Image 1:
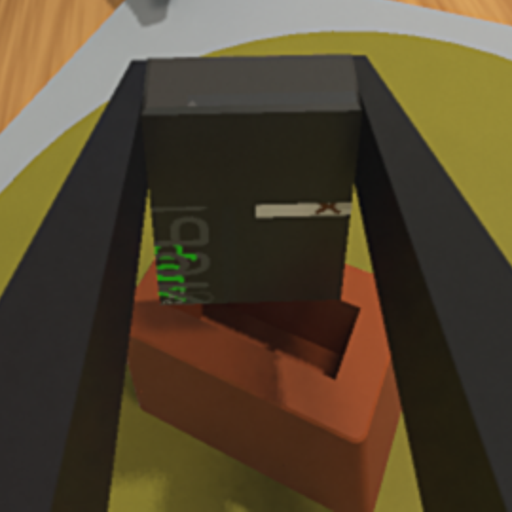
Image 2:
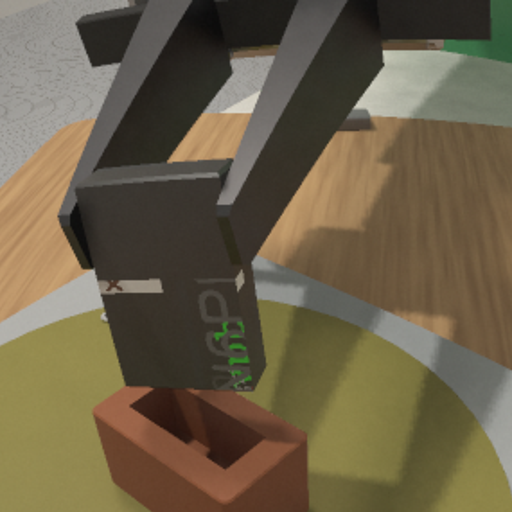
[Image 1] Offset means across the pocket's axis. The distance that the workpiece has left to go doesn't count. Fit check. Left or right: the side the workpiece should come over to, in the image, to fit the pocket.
Right
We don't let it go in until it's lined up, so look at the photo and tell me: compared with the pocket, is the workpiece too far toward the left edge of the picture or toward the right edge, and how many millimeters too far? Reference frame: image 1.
Toward the left edge, 1 mm
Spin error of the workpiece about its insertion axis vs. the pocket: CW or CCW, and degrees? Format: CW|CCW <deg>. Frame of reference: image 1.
CCW 28
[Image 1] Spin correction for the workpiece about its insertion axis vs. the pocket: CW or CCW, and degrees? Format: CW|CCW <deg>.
CW 28
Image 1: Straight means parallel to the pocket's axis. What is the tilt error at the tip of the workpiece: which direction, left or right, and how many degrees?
Left, 5°
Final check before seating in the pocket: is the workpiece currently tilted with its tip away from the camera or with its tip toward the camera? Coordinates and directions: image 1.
It is tilted with its tip 6° away from the camera.
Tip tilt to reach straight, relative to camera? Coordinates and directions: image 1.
6° toward the camera.
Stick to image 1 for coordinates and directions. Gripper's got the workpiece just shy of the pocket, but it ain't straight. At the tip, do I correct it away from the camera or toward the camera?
Toward
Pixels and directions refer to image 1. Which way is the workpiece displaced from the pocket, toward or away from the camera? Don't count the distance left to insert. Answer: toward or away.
toward
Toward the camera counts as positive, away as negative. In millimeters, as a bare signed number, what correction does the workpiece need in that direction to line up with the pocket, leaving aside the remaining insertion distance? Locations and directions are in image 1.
-1
